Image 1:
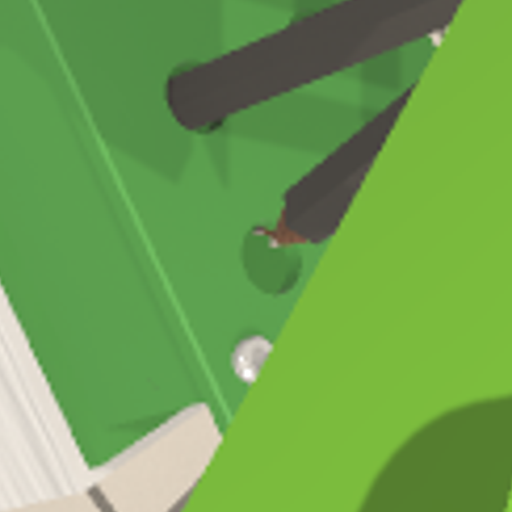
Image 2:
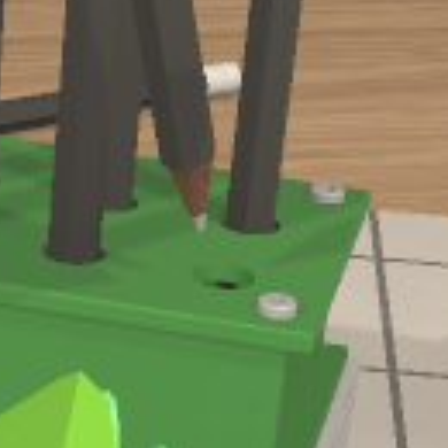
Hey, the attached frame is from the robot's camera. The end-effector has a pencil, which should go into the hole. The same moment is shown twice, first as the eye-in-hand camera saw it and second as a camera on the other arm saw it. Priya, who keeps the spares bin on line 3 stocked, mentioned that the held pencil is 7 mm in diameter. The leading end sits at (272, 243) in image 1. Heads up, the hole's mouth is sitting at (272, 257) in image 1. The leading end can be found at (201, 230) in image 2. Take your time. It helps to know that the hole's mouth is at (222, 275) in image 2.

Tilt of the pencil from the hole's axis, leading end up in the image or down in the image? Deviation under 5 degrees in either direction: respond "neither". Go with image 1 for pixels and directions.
down
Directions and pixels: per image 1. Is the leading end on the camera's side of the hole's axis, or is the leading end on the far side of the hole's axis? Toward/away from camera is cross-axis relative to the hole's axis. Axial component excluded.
camera's side
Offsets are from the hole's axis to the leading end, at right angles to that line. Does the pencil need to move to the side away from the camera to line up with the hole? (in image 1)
Yes
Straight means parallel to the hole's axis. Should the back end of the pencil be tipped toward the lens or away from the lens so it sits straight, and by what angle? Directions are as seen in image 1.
Away from the lens, 13°
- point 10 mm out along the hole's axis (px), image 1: (333, 237)
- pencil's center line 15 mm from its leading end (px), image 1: (335, 194)
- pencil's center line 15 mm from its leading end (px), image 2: (182, 119)
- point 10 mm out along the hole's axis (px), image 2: (231, 200)
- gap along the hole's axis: 7.8 mm
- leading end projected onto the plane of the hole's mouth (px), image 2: (194, 289)
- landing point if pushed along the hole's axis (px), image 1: (225, 259)
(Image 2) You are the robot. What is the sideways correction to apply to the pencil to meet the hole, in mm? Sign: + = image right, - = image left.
+3.3 mm
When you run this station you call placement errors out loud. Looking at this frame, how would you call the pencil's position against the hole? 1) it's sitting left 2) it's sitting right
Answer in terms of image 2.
1
